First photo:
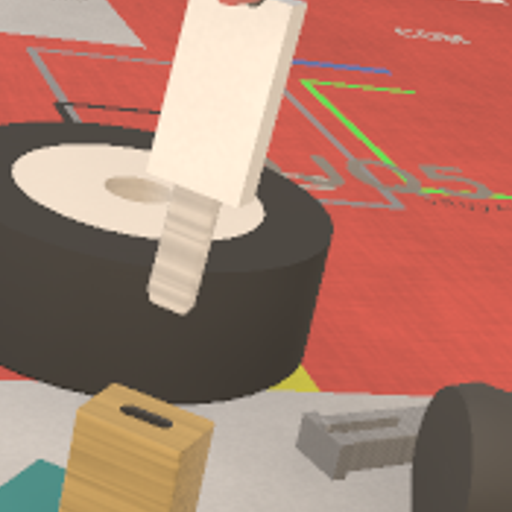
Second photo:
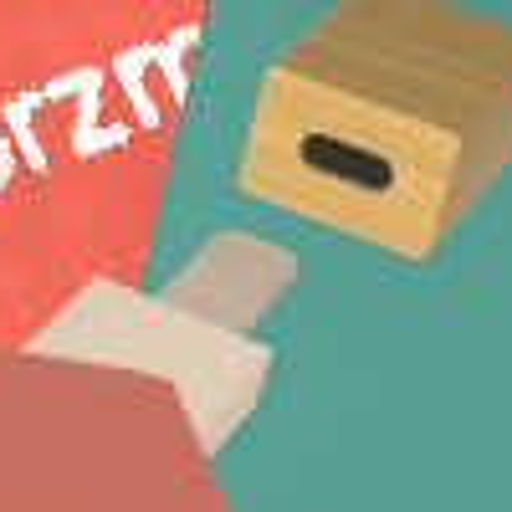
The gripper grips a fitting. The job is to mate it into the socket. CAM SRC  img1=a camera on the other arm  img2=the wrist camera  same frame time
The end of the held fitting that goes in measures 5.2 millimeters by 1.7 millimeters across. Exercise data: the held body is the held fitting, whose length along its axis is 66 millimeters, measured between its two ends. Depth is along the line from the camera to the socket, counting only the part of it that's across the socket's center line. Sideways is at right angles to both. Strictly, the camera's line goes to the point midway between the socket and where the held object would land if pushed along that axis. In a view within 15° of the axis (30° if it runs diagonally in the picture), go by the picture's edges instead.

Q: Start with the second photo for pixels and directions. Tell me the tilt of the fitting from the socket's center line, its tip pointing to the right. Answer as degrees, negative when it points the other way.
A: 0

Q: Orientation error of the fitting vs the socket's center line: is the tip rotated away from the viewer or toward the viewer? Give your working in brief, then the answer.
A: Tip at [260, 250]
10 mm back along its center line: [196, 318]
If it were straight, that would be at [187, 325]
The difference has a component of 10.3 px toward the viewer
At about 14.8 px/mm, that's 10.3 / 14.8 = 0.7 mm
Its back end leans asin(0.7 / 10) = 4° that way, so its tip points away from the viewer
Final answer: away

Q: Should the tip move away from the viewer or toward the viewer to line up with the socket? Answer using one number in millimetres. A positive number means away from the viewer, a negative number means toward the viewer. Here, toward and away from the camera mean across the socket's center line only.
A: 0.0
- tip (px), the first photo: [168, 306]
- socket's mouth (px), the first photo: [146, 416]
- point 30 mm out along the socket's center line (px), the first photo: [200, 146]
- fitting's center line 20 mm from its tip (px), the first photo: [217, 120]
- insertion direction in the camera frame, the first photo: [-0.18, 0.90, 0.40]
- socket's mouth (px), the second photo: [346, 162]
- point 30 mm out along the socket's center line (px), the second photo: [131, 383]
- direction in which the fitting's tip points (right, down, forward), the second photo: [0.53, -0.42, 0.74]
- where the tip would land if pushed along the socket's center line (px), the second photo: [346, 162]
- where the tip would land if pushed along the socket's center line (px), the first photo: [146, 416]
